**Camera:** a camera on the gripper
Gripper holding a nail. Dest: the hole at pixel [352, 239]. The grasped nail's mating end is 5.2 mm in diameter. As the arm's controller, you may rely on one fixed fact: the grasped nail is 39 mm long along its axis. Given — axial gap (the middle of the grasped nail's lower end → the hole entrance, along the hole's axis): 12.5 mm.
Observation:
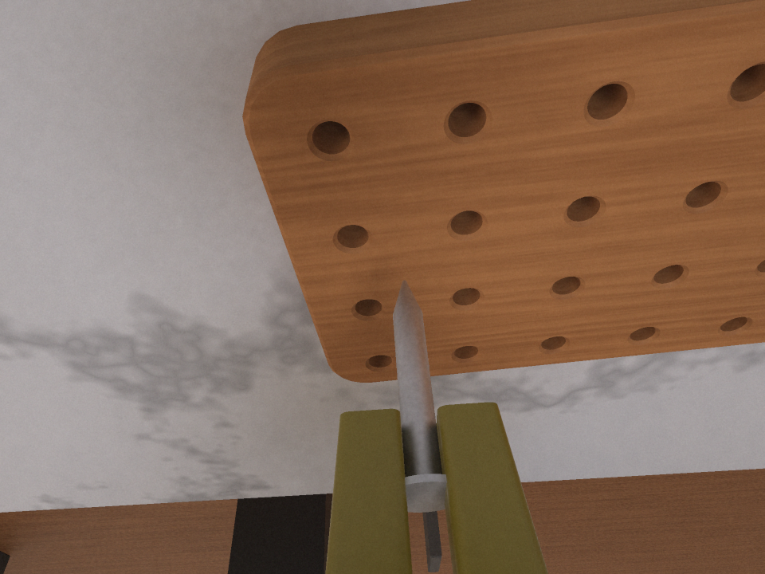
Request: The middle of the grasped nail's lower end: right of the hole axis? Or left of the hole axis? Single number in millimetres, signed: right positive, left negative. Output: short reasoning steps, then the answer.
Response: Leading end at (404, 281), hole at (352, 239)
Gap along the axis ≈ 12.5 mm
Pushed straight in, it lands at (399, 235)
Its miss has a component of 46.9 px right
Scale that way ≈ 5.01 px/mm
Offset = 46.9 / 5.01 = 9.4 mm
So: +9.4

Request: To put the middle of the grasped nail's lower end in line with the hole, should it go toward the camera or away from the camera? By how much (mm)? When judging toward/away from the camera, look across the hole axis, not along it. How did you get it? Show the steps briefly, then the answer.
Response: Leading end at (404, 281), hole at (352, 239)
Gap along the axis ≈ 12.5 mm
Pushed straight in, it lands at (399, 235)
Its miss has a component of 1.9 px toward the camera
Scale that way ≈ 3.68 px/mm
Offset = 1.9 / 3.68 = 0.5 mm
So: away, 0.5 mm
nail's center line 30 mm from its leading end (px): (419, 435)
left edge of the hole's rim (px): (337, 240)
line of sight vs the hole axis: 43°
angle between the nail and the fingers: 0°
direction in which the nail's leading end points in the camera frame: [-0.05, -0.75, 0.66]
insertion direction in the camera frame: [-0.05, -0.75, 0.66]
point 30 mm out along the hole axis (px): (354, 367)
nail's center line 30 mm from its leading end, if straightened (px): (419, 435)
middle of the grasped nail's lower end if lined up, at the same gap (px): (353, 286)
